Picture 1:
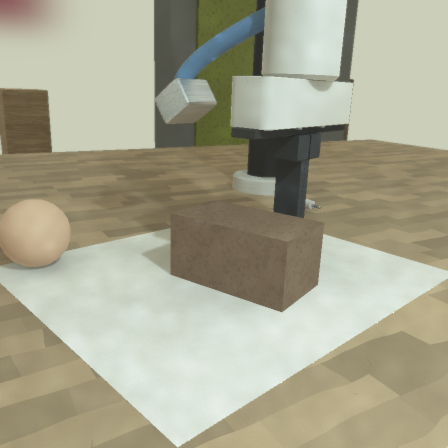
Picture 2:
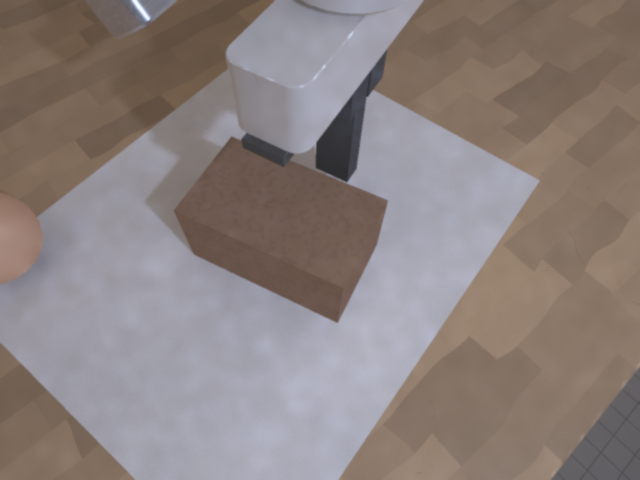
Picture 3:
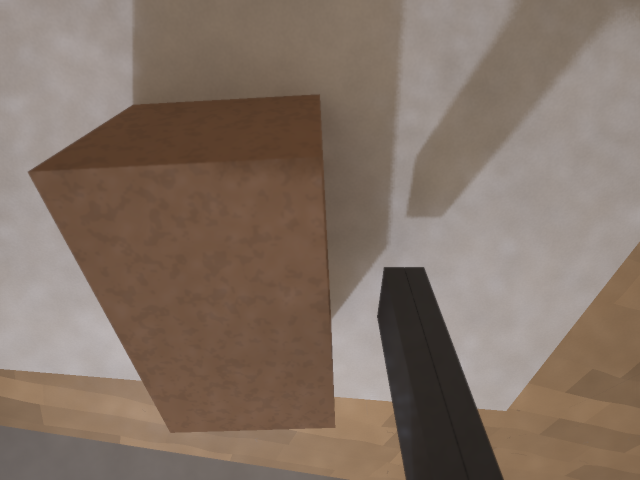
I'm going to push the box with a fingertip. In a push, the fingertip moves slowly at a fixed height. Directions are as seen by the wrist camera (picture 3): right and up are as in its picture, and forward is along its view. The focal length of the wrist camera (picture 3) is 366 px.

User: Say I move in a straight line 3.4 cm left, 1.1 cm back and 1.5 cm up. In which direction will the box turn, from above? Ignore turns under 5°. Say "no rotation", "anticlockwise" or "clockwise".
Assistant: anticlockwise

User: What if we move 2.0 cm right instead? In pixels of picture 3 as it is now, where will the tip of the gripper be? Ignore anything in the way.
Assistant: [462, 291]

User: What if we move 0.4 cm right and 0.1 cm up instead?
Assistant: [412, 287]

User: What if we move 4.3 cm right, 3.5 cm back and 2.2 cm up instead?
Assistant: [627, 215]
